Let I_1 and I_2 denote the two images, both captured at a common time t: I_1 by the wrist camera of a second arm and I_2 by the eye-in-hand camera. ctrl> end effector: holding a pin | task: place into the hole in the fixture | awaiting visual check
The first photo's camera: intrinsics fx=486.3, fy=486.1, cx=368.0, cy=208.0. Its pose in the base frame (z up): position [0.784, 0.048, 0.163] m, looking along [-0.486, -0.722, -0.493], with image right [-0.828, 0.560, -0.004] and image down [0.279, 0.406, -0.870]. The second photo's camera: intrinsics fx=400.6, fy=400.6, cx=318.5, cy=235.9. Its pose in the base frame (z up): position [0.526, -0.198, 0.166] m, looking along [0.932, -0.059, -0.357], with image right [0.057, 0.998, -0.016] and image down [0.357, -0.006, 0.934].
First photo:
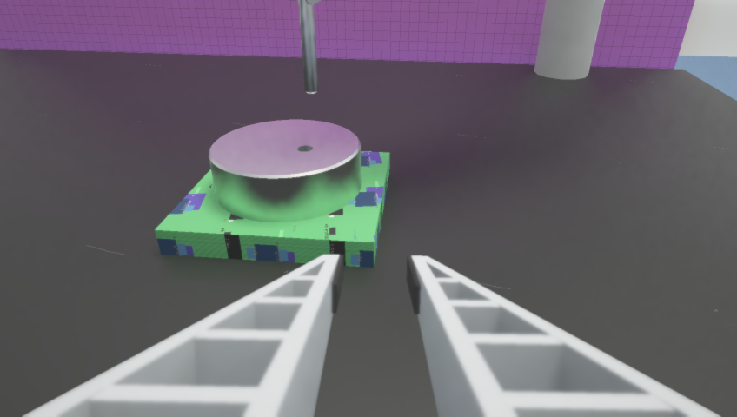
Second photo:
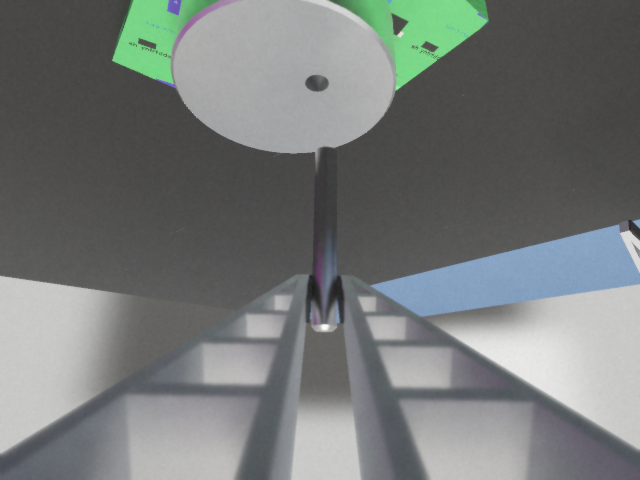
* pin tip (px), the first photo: (311, 92)
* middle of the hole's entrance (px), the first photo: (304, 148)
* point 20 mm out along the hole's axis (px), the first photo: (302, 117)
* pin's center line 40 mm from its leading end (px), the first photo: (307, 19)
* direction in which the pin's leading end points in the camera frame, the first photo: [0.01, 0.87, 0.49]
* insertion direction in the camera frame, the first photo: [0.00, 0.87, 0.49]
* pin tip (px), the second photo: (326, 149)
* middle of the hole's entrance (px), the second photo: (317, 83)
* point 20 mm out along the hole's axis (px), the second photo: (316, 123)
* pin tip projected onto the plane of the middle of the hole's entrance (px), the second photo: (327, 74)
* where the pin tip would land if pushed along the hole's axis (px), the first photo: (315, 149)
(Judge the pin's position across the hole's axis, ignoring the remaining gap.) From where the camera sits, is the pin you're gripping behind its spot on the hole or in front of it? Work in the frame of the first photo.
In front
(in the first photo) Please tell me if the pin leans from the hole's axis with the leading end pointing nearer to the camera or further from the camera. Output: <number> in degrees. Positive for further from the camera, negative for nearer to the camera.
0
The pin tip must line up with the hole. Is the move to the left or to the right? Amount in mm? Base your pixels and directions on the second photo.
left, 4 mm
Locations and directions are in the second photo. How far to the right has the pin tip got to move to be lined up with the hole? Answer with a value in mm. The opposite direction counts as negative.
-4
